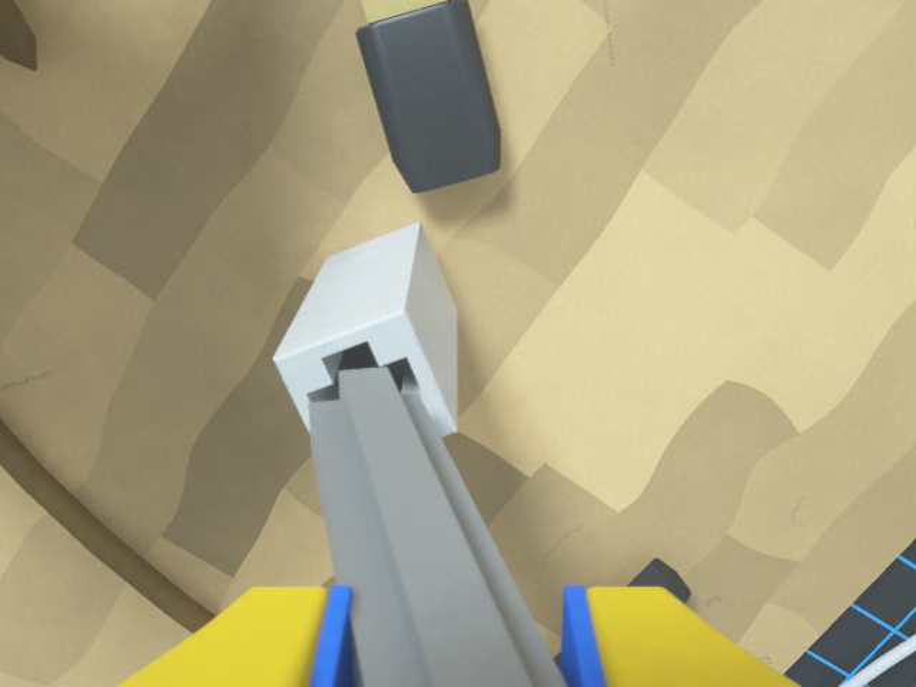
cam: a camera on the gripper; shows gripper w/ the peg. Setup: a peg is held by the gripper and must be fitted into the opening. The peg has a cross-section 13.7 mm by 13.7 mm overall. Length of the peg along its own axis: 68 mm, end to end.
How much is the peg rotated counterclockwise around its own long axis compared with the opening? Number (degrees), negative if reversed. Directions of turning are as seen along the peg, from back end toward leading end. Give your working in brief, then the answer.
Across its leading end, its midline runs from (309, 424) to (418, 414)
Matched to the opening, that would run from (314, 442) to (414, 396)
So it's rolled about 21° clockwise
Final answer: -21
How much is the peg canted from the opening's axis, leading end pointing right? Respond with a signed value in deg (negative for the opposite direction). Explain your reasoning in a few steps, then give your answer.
Leading end at (364, 419)
30 mm back along its center line: (405, 542)
If it were straight, that would be at (334, 550)
The difference has a component of 67.8 px right
At about 10.52 px/mm, that's 67.8 / 10.52 = 6.4 mm
Its back end leans asin(6.4 / 30) = 12° that way, so its leading end points left
Final answer: -12
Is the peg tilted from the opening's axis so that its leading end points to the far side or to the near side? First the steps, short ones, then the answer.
Leading end at (364, 419)
30 mm back along its center line: (405, 542)
If it were straight, that would be at (334, 550)
The difference has a component of 18.7 px to the near side
At about 9.11 px/mm, that's 18.7 / 9.11 = 2.1 mm
Its back end leans asin(2.1 / 30) = 4° that way, so its leading end points to the far side
Final answer: Far side
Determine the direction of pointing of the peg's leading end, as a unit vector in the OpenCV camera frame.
[-0.23, -0.32, 0.92]
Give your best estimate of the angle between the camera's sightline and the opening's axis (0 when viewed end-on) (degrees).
24°
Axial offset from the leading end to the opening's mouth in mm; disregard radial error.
5.4 mm
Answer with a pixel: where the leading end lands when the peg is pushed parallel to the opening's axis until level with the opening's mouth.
(368, 401)
